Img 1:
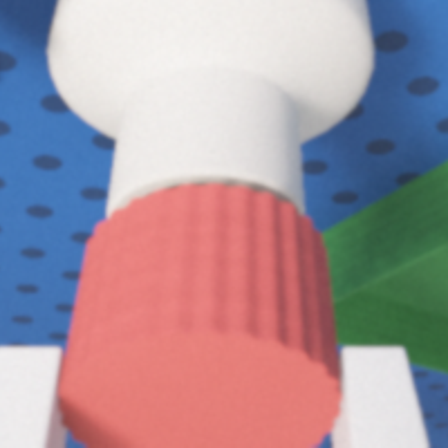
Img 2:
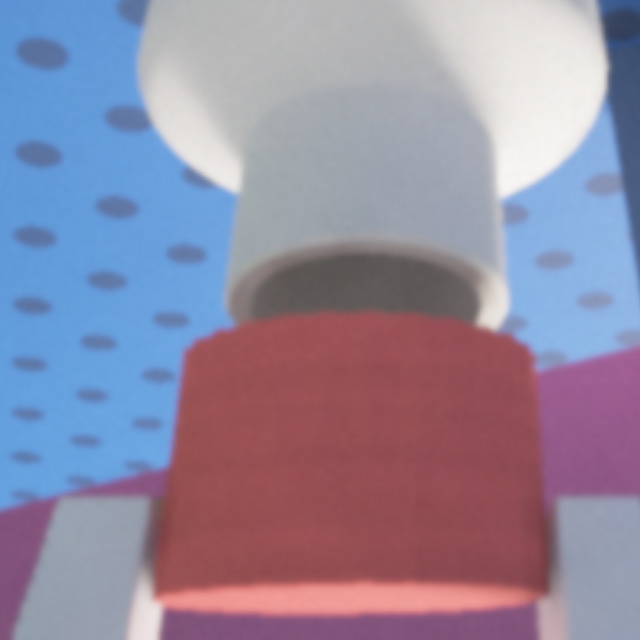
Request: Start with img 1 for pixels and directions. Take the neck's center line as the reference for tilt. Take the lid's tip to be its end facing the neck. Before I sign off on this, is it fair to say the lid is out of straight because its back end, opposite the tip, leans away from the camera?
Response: No

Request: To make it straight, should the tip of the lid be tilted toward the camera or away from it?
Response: The tip should be tilted 10° toward the camera.

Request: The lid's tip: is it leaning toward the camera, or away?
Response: away
